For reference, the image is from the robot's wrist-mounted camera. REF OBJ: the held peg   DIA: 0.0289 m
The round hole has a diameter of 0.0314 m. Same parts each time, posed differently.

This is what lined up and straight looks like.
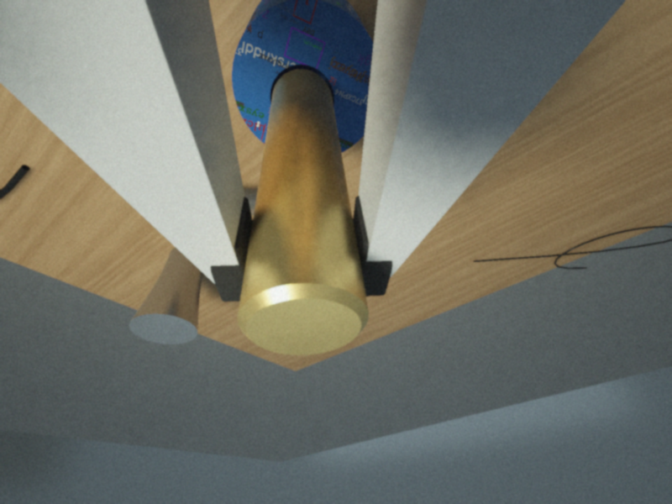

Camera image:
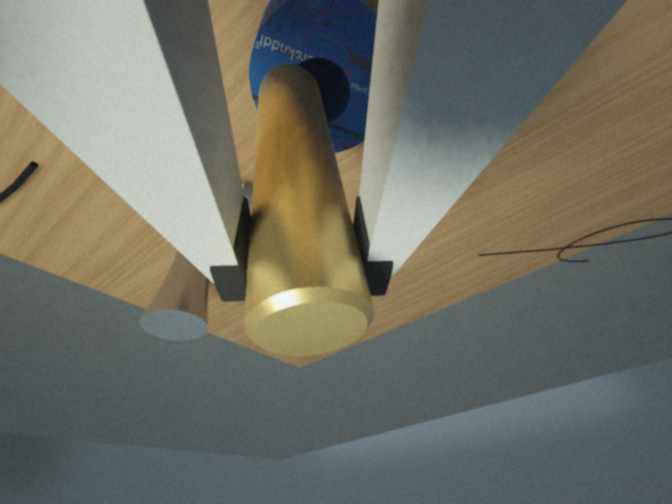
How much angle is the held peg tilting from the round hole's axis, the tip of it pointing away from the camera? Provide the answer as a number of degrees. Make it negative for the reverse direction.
-1.1
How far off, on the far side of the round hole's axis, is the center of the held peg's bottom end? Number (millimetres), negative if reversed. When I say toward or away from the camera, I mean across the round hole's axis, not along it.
-0.4
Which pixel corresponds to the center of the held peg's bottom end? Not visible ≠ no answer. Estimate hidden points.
[289, 95]

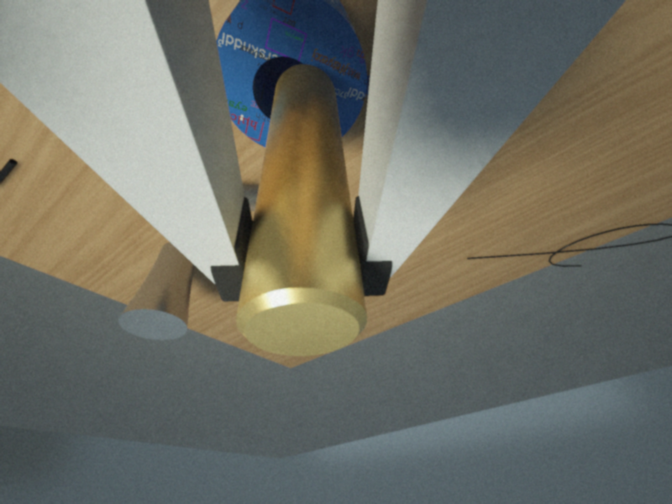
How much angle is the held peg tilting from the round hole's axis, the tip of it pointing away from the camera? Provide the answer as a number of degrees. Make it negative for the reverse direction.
-1.0
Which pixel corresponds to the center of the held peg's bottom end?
[305, 95]

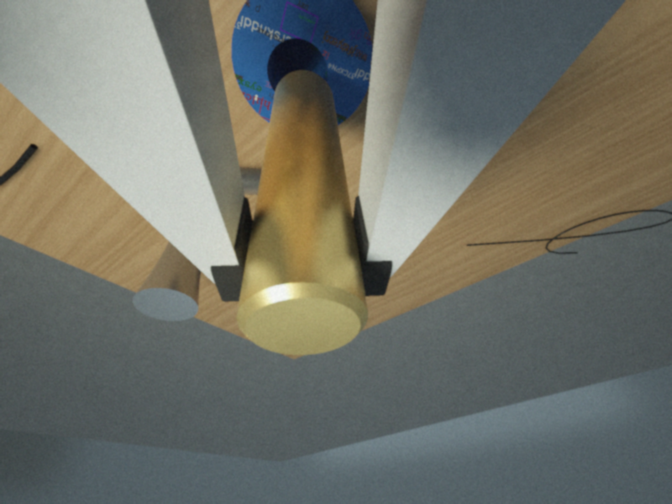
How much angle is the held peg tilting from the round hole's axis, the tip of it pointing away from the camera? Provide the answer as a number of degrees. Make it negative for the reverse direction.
0.0
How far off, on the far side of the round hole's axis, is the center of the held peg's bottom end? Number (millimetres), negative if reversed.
+5.6
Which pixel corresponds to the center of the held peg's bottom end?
[304, 101]

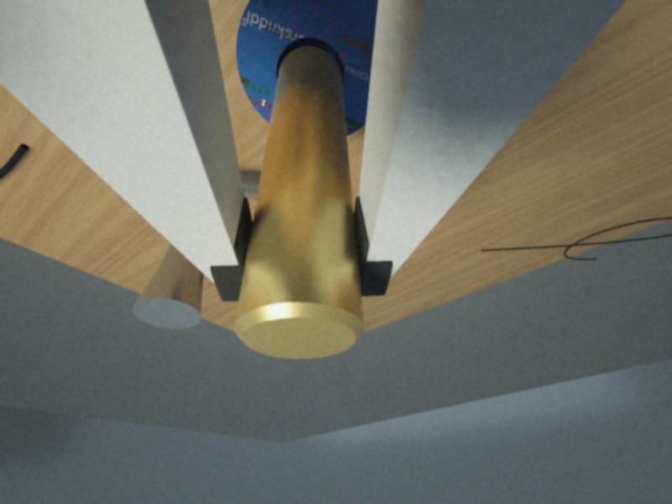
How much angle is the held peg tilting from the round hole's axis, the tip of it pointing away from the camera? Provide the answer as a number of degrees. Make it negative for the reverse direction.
-3.4
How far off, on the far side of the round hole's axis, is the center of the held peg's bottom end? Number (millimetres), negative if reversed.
+0.8
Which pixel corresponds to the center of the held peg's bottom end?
[310, 79]

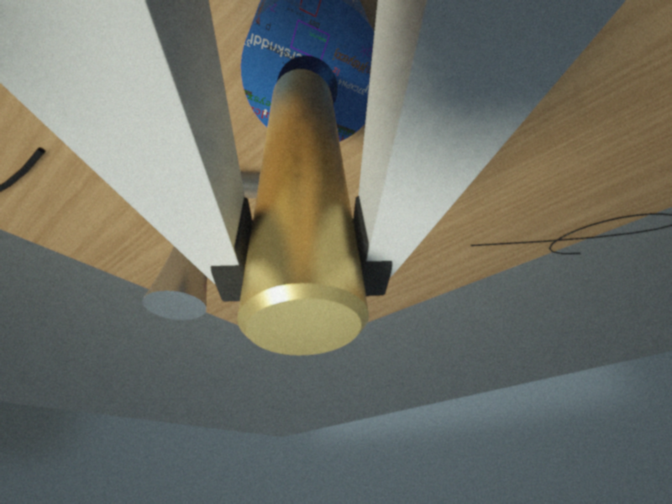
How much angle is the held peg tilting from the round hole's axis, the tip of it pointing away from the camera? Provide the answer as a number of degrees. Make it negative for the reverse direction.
+3.1
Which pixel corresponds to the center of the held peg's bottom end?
[302, 100]

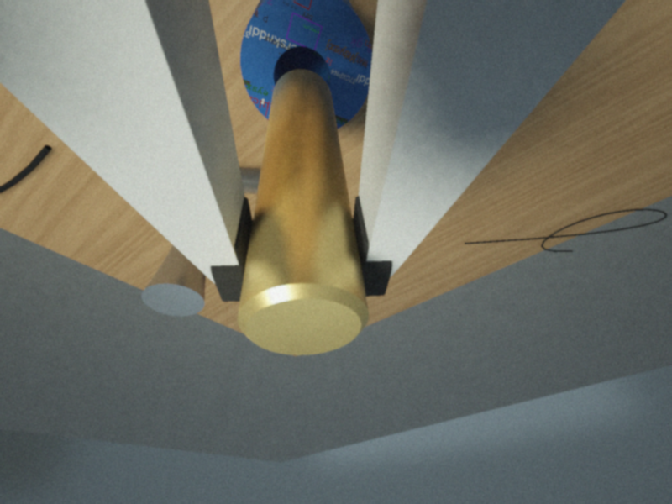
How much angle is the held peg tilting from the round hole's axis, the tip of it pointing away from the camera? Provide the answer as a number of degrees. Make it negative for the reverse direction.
-0.3
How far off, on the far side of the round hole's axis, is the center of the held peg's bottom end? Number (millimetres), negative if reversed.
+0.1
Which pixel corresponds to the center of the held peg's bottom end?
[302, 100]

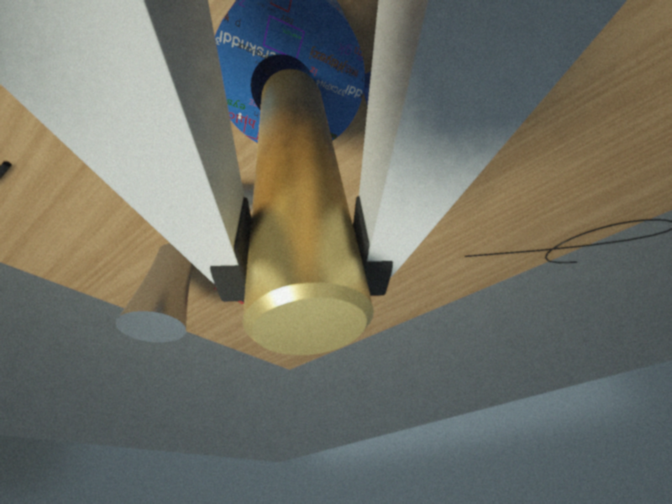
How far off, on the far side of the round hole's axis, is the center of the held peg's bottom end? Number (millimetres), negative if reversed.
+2.9
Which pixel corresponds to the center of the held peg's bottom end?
[292, 100]
